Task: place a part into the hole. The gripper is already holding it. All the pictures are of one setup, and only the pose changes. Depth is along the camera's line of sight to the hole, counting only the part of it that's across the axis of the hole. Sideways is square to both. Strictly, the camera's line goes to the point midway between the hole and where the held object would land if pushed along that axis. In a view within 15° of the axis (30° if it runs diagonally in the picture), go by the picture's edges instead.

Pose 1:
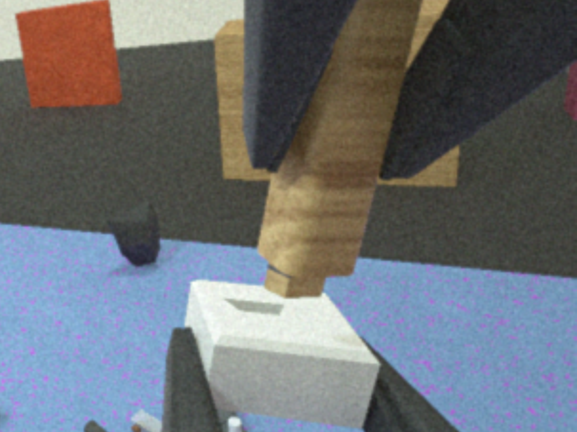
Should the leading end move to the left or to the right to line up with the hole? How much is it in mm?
left, 6 mm

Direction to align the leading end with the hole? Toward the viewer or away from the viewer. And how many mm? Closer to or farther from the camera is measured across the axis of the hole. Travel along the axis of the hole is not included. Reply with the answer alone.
away, 11 mm

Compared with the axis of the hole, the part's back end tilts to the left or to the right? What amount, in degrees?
0 degrees
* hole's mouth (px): (256,307)
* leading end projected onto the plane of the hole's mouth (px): (285,344)

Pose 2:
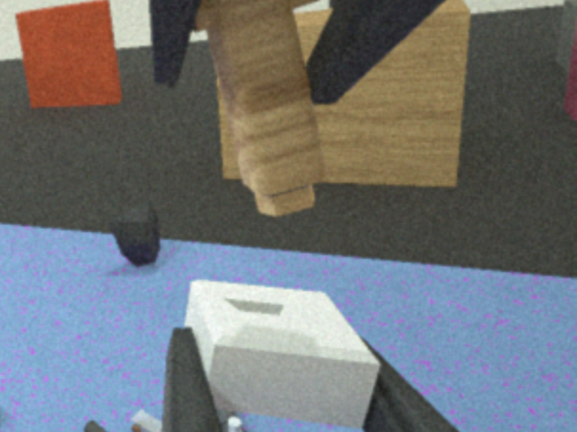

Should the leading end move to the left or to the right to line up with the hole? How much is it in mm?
left, 2 mm

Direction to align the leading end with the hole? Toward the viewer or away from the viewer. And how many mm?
toward, 2 mm

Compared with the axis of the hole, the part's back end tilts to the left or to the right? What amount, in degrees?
left, 19 degrees
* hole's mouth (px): (256,307)
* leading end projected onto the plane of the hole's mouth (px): (270,307)

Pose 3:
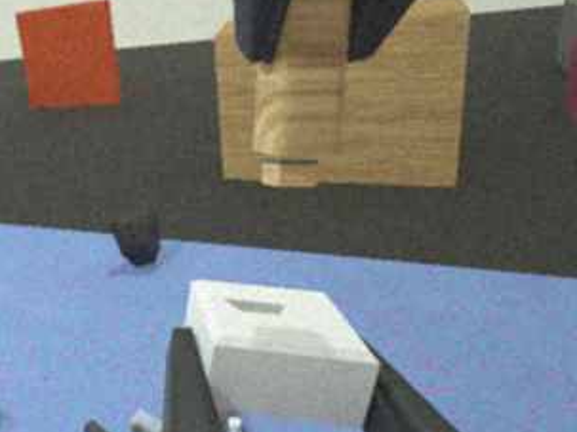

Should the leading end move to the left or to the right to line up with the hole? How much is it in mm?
left, 2 mm

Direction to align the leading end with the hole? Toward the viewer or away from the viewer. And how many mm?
toward, 3 mm

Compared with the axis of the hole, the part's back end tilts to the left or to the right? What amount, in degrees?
left, 7 degrees
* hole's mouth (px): (256,307)
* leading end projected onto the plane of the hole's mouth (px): (268,303)

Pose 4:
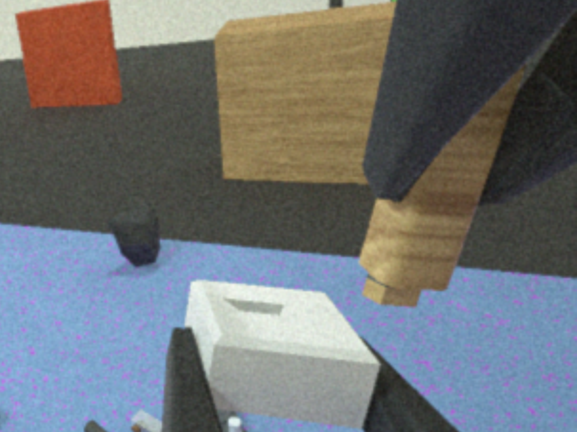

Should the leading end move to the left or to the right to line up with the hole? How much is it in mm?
left, 22 mm

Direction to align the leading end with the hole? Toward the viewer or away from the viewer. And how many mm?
toward, 18 mm

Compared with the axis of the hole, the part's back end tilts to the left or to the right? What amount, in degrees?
right, 1 degree
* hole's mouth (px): (256,307)
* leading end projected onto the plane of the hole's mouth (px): (391,306)

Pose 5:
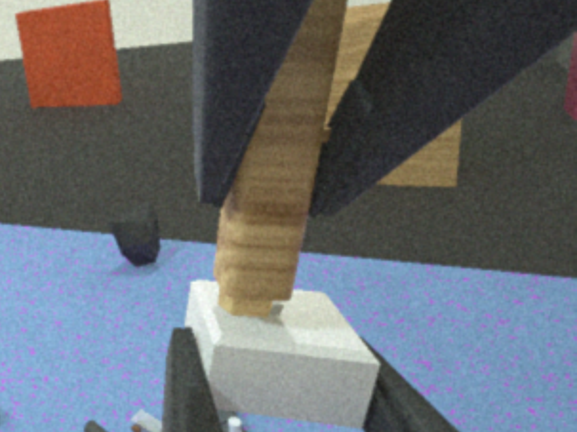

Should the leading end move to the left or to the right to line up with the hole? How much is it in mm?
right, 2 mm

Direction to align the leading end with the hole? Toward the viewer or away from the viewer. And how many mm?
away, 3 mm

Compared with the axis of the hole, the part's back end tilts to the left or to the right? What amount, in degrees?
left, 1 degree
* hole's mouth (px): (256,307)
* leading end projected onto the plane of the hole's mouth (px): (246,313)
